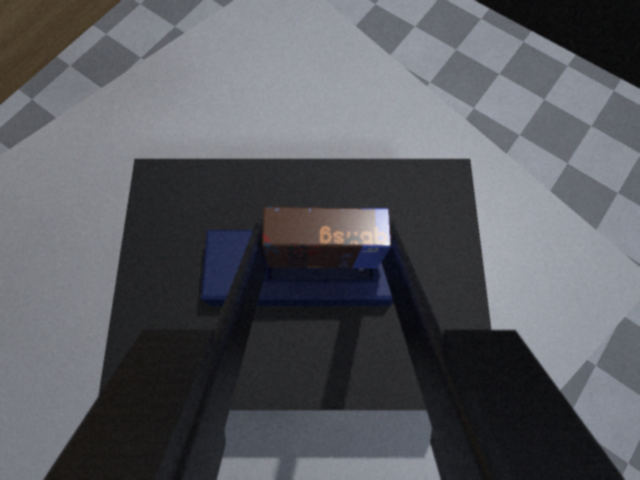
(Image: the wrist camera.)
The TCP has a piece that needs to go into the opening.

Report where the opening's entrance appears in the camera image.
[320, 261]
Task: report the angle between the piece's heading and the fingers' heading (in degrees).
40 degrees
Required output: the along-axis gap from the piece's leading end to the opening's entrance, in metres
0.0072 m
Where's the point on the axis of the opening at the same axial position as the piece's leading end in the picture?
[320, 256]
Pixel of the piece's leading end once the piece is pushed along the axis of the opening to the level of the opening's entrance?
[322, 256]
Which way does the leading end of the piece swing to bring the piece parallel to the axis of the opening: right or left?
right
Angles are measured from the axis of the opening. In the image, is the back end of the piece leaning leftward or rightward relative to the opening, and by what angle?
Rightward, 2°
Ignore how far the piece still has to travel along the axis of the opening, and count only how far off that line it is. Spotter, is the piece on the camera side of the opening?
No
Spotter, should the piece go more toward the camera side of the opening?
Yes
